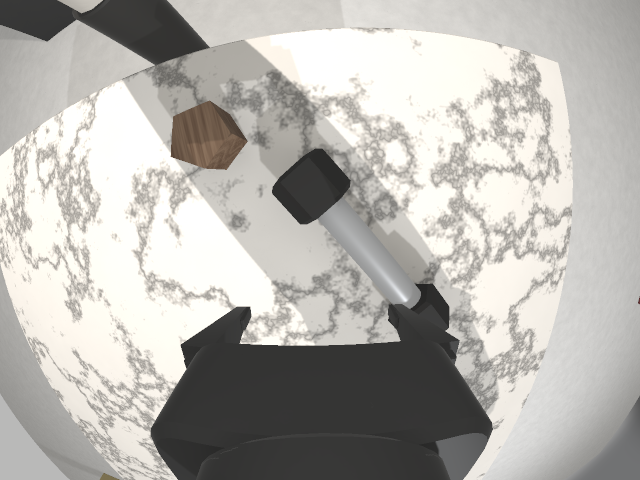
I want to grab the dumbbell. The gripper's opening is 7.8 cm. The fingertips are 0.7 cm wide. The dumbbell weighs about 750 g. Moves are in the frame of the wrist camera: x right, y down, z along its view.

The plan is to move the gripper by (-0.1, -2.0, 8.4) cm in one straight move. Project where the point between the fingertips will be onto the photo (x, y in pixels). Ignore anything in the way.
(318, 264)

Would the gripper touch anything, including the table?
Yes.

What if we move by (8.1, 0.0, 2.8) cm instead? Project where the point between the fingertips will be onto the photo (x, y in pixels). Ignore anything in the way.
(435, 297)
